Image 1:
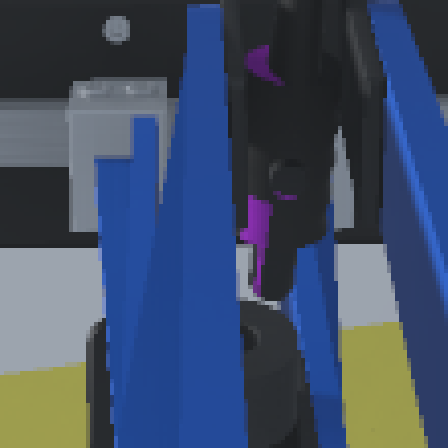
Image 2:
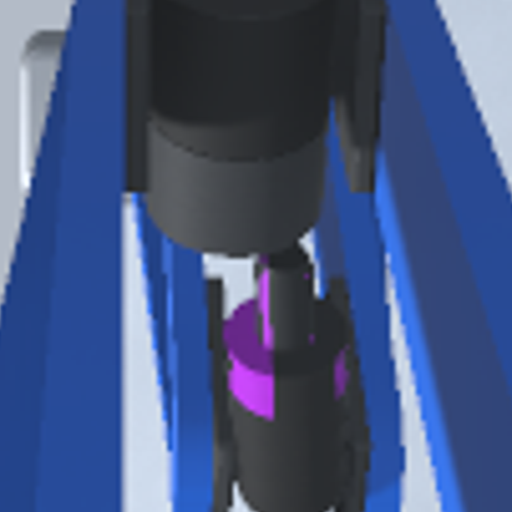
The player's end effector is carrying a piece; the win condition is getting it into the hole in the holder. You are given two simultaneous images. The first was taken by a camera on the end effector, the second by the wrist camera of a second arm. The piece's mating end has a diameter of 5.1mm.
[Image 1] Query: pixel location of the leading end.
[270, 291]

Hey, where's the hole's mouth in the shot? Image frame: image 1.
[232, 337]

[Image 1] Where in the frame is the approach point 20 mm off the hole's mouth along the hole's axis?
[232, 183]

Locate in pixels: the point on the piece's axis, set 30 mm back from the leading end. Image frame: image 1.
[295, 49]

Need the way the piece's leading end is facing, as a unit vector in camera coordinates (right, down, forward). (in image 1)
[-0.07, 0.90, 0.43]

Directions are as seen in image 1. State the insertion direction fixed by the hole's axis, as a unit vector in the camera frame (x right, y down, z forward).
[0.01, 0.90, 0.43]

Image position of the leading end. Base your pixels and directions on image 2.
[283, 255]

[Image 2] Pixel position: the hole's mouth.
[233, 198]

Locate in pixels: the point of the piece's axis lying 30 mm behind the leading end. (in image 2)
[291, 494]

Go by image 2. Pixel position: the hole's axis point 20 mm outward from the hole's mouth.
[226, 367]

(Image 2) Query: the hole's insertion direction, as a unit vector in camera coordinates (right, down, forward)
[0.00, -0.84, -0.55]

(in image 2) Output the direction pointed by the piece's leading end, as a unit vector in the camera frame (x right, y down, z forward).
[-0.07, -0.84, -0.54]

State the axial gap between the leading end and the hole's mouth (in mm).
4.8 mm

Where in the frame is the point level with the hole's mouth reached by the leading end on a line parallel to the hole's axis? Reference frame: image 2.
[285, 212]

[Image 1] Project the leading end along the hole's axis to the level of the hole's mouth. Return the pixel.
[269, 327]

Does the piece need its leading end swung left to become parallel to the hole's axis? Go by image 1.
no

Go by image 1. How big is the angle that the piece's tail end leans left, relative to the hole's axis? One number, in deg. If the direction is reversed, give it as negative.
-4.1
